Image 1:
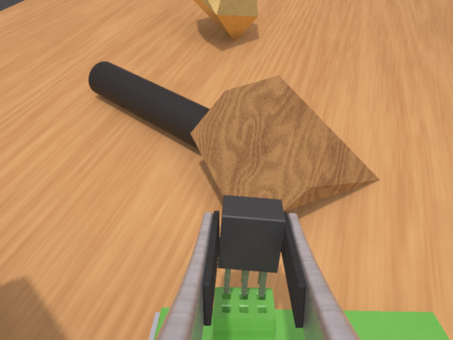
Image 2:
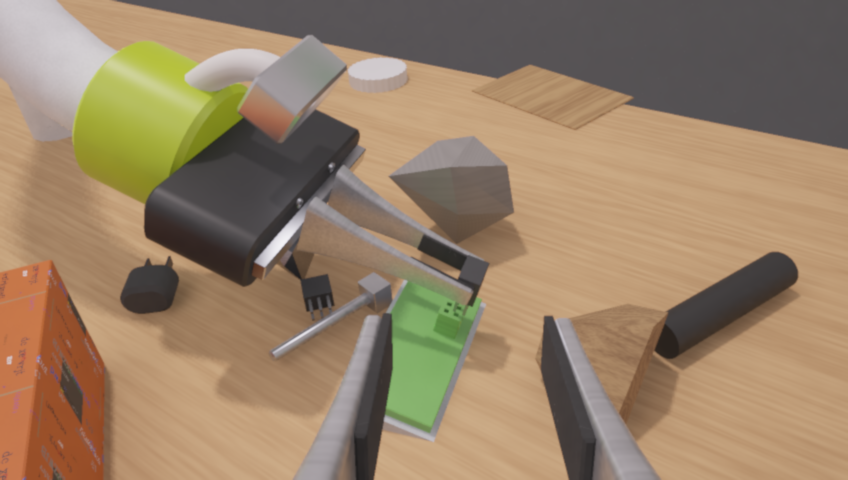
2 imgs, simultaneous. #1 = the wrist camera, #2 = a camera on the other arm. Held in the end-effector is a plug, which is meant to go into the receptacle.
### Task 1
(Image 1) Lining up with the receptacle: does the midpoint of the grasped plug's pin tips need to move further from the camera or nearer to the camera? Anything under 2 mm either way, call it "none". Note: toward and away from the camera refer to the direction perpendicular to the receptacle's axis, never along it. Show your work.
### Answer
Image 1: tip at [243, 287], receptacle at [243, 302]
Image 2: tip at [462, 305], receptacle at [454, 305]
Let g be the gap along the axis, d the offset away from image 1's camera, and s the offset to the right in image 1
s ≈ -0.2 mm
In image 1 it looks 4.1 mm out along the axis: 0.72 g + 0.7 d = 4.1
In image 2 it looks 3.6 mm across the axis (right is positive): 1.0 d - 0.09 s = 3.6
Solving: g = 2.2 mm, d = 3.6 mm
Answer: Nearer
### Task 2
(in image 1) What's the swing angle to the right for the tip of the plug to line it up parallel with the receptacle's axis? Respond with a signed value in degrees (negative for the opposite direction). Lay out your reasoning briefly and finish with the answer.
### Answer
Tip at [243, 287]
20 mm back along its center line: [250, 230]
If it were straight, that would be at [244, 230]
The difference has a component of 5.7 px to the right
At about 3.67 px/mm, that's 5.7 / 3.67 = 1.6 mm
Its tail end leans asin(1.6 / 20) = 5° that way, so its tip points to the left
Answer: 5
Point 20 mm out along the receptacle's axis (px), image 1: [245, 245]
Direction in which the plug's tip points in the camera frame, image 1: [-0.07, 0.90, 0.42]
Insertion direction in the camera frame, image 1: [0.00, 0.91, 0.42]
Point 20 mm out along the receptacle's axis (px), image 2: [463, 278]
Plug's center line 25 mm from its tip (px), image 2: [473, 273]
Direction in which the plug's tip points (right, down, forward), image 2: [-0.18, 0.69, 0.70]
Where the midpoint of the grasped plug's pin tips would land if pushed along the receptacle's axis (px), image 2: [461, 308]
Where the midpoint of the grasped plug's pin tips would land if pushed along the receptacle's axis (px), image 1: [243, 293]
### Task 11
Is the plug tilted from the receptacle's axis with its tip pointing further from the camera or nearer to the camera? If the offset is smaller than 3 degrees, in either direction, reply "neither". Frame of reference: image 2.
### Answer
Further
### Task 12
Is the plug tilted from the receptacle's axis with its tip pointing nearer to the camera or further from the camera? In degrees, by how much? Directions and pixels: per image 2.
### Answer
Further, 4 degrees
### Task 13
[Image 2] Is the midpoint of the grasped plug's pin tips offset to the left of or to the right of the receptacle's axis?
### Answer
Right
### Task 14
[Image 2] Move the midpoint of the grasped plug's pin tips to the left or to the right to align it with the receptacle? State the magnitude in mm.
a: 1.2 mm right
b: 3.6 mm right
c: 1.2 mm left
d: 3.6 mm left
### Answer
d
